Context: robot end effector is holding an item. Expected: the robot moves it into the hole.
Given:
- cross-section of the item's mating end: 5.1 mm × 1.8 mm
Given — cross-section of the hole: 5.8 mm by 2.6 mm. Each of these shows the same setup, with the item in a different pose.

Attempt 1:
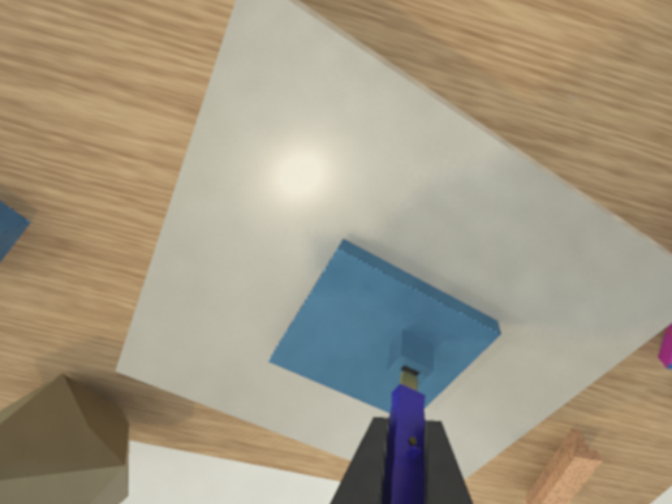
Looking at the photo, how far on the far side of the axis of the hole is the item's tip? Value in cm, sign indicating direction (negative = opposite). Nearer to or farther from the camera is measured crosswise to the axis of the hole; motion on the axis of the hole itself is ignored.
0.0
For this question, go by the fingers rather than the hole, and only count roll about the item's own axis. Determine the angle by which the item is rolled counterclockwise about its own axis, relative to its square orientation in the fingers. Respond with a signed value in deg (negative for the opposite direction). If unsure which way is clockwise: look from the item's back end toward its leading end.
-29
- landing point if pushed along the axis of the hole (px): [409, 371]

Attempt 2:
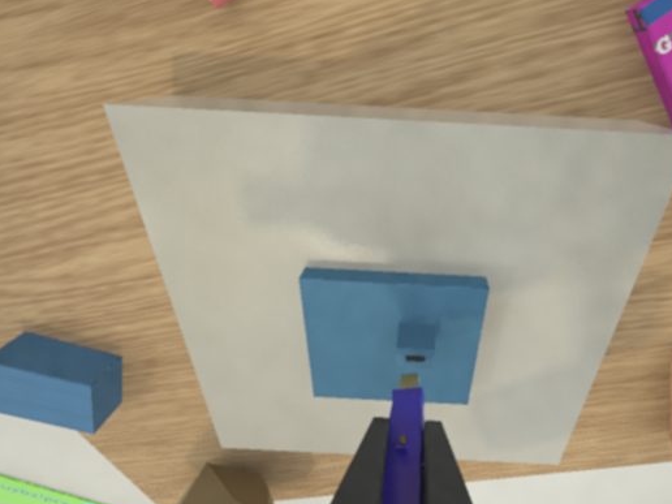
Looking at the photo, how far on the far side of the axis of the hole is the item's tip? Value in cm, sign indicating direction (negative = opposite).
0.3
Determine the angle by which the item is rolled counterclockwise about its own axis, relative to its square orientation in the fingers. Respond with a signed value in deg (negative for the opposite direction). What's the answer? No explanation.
13
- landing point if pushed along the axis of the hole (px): [409, 364]

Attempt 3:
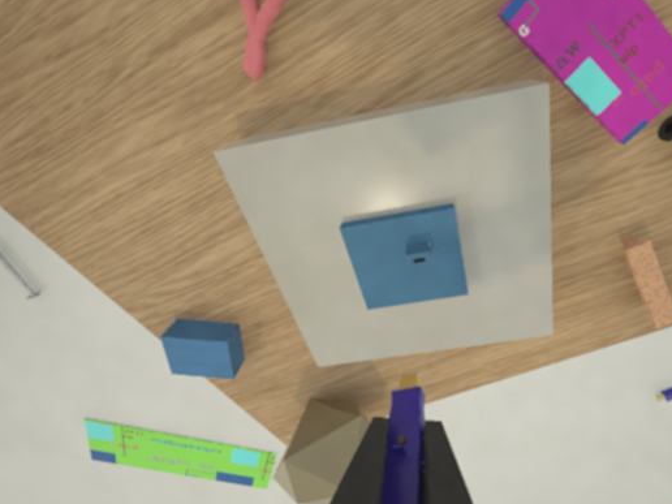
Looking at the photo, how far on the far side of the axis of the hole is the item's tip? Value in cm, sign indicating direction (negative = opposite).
-0.5
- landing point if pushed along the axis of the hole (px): [411, 252]

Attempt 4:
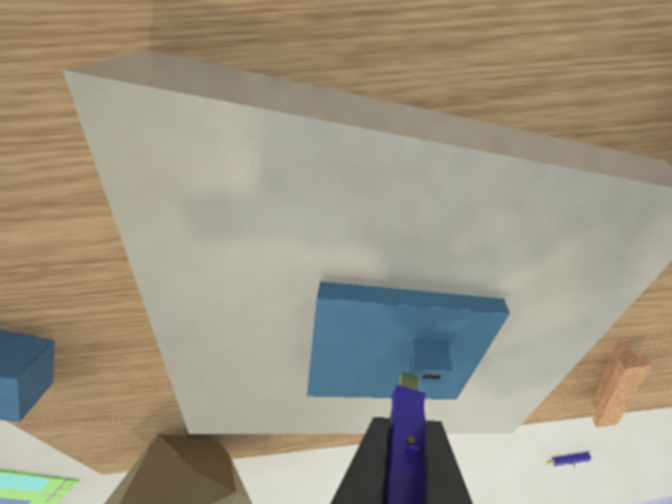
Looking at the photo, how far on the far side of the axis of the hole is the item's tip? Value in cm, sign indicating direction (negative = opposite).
-0.3
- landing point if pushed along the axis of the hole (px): [409, 373]
